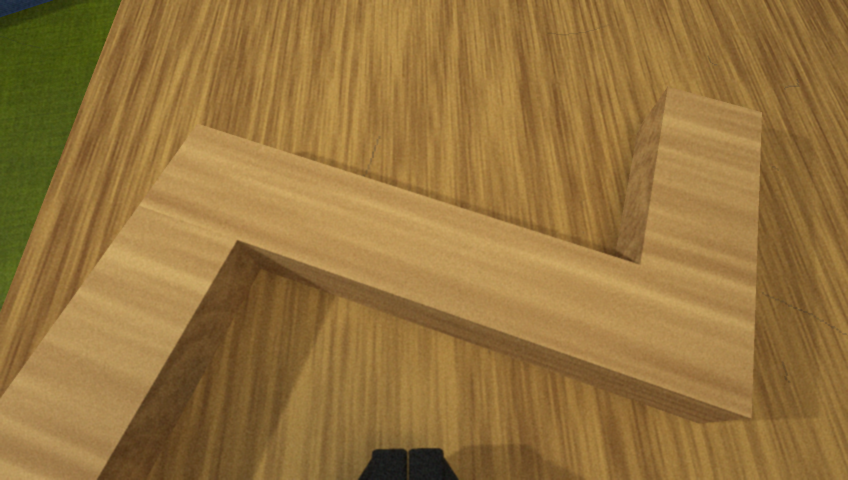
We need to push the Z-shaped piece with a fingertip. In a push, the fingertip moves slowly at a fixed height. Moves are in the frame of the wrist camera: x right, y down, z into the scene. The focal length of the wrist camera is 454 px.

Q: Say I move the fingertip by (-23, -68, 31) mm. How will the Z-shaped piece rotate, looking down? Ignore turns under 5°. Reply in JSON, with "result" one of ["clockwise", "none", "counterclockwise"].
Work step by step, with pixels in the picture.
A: The push goes from (407, 464) to (333, 179).
In the picture, it goes mostly up.
The center of mass is at (437, 267).
The push's line passes left of the center of mass.
Pushing up, left of the center of mass, turns it clockwise.
Answer: {"result": "clockwise"}

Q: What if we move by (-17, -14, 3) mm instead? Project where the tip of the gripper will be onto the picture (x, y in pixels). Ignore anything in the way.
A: (333, 395)

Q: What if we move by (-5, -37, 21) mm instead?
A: (390, 287)

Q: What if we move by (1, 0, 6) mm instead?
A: (413, 451)
